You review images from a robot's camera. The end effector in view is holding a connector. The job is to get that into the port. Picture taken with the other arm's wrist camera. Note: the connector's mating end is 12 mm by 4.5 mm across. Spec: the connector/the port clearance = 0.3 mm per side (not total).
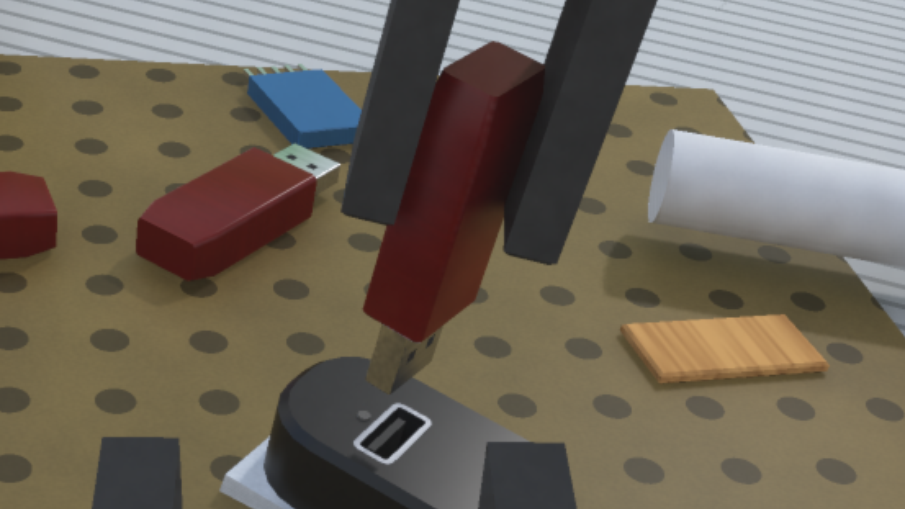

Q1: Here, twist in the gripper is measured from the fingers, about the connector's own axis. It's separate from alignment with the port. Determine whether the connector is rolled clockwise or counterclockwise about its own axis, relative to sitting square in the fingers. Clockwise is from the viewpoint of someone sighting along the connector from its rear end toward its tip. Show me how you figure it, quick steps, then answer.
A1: Across its tip, its midline runs from (385, 364) to (410, 379)
Square in the fingers, that would run from (383, 367) to (413, 375)
So it's rolled about 29° clockwise
Answer: Clockwise

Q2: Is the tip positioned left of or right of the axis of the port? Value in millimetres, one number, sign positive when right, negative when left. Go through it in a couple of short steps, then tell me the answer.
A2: Tip at (398, 371), port at (393, 433)
Gap along the axis ≈ 11.7 mm
Pushed straight in, it lands at (380, 430)
Its miss has a component of 12.9 px left
Scale that way ≈ 6.57 px/mm
Offset = 12.9 / 6.57 = 2.0 mm
Answer: -2.0

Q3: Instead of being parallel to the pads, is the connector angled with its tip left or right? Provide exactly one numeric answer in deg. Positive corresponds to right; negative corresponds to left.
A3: 0

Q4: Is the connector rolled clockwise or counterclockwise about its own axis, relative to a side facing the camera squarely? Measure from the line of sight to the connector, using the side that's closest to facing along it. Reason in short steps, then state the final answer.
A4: Across its tip, its midline runs from (385, 364) to (410, 379)
Square to the camera, that would run from (383, 366) to (412, 376)
So it's rolled about 22° clockwise
Answer: Clockwise
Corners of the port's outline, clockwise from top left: (358, 444), (399, 406), (426, 422), (386, 461)
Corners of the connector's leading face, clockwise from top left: (363, 381), (407, 347), (431, 362), (389, 396)
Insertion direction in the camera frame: [-0.18, 0.74, 0.65]
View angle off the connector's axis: 53°
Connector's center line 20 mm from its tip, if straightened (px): (432, 260)
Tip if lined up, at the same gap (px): (411, 374)
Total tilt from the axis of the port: 1°
